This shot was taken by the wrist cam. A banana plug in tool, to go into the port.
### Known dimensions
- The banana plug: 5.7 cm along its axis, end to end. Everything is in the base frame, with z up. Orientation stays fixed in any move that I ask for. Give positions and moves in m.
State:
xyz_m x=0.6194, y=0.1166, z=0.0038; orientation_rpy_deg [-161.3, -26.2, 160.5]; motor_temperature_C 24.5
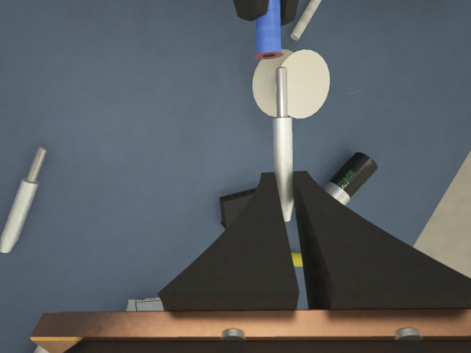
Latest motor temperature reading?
24.5 C
